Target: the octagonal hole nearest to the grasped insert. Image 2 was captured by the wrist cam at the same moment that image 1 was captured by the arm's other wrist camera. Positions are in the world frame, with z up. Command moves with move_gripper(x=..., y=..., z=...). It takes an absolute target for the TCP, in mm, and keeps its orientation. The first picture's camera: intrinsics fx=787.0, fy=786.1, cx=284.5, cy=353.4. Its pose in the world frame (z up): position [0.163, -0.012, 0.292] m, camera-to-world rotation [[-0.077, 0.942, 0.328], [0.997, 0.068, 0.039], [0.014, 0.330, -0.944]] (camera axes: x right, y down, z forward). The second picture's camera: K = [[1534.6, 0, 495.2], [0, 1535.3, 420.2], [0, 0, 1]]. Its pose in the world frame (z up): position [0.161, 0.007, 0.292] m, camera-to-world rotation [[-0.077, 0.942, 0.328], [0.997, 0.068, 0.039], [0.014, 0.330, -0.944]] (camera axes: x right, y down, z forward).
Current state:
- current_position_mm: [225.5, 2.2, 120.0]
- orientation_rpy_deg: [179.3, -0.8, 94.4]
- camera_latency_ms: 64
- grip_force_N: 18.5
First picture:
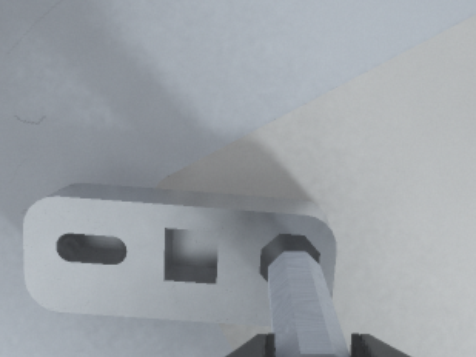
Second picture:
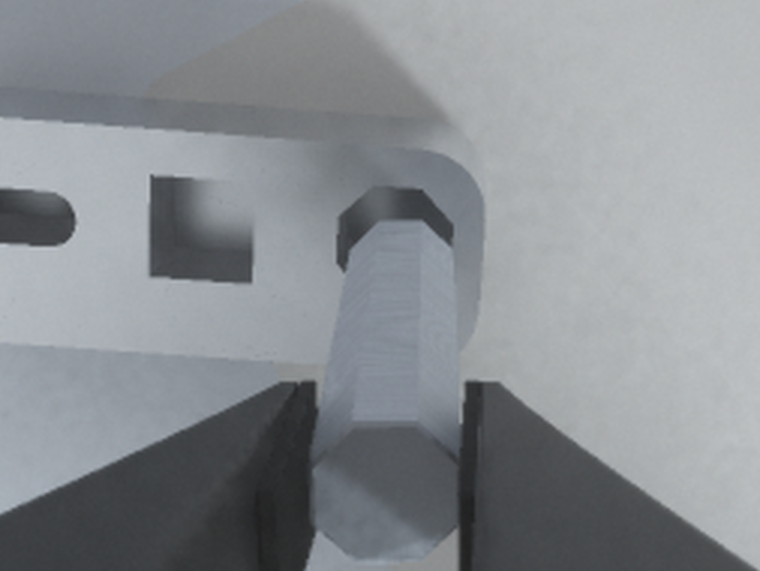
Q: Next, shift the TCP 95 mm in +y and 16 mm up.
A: move_gripper(x=225.5, y=97.2, z=136.0)
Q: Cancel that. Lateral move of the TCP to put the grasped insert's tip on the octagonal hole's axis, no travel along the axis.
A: move_gripper(x=222.5, y=0.6, z=120.0)
